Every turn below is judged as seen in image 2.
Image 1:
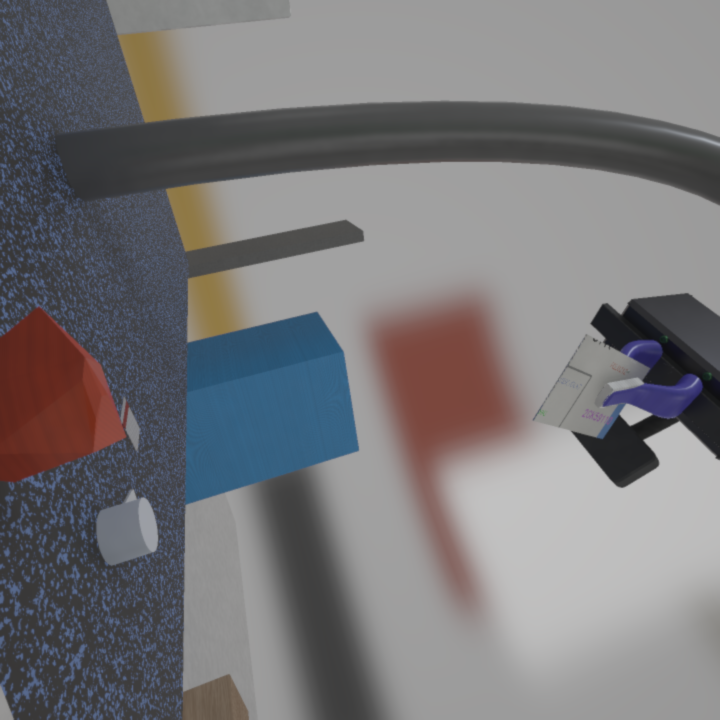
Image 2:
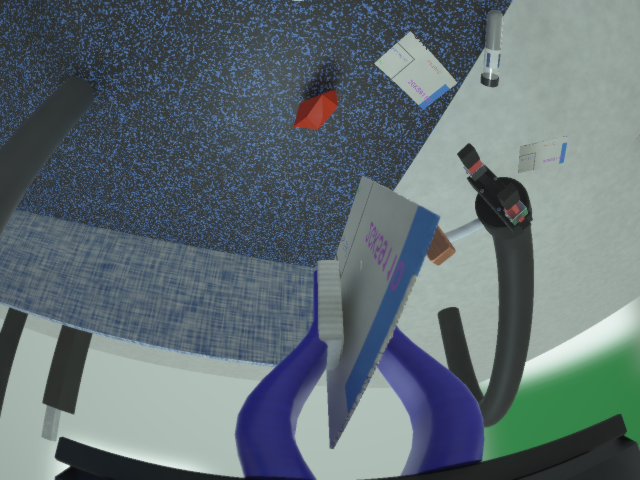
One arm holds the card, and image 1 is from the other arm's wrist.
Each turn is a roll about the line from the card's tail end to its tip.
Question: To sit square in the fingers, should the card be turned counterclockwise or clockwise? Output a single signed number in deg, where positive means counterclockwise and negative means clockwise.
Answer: +17

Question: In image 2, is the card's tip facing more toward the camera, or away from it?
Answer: Away
